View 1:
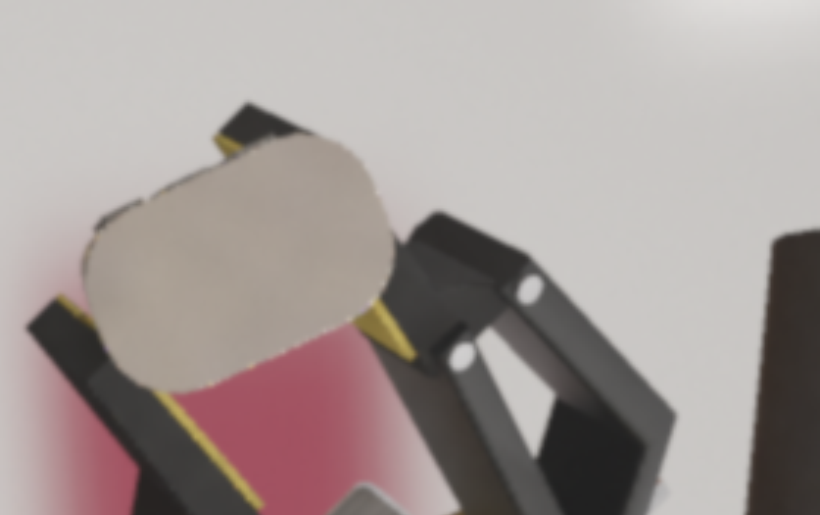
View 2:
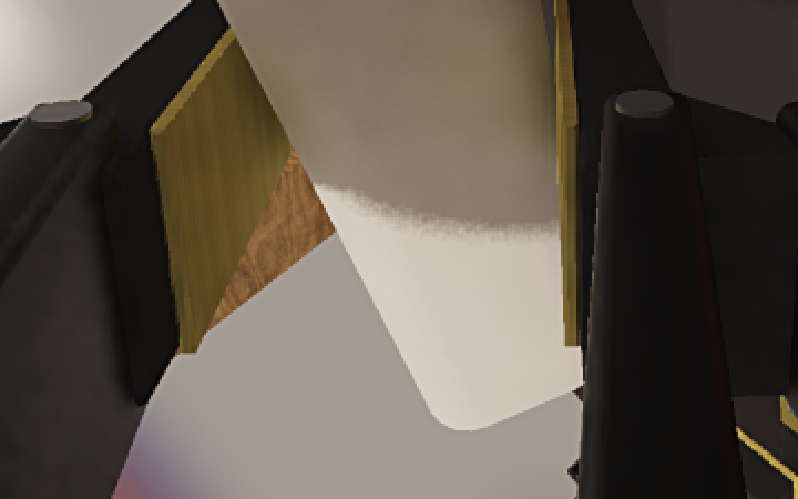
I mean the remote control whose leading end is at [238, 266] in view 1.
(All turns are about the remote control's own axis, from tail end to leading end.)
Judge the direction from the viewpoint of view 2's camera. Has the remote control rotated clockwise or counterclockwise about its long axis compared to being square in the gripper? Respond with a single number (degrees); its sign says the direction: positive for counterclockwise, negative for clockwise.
20
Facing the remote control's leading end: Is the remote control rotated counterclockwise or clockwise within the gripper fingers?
Clockwise
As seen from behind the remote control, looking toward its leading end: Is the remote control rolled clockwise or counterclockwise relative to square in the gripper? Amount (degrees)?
Counterclockwise, 20°
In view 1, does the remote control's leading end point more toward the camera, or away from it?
Toward
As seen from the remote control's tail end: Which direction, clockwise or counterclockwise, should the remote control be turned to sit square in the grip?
Clockwise
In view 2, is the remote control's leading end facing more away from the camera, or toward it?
Away
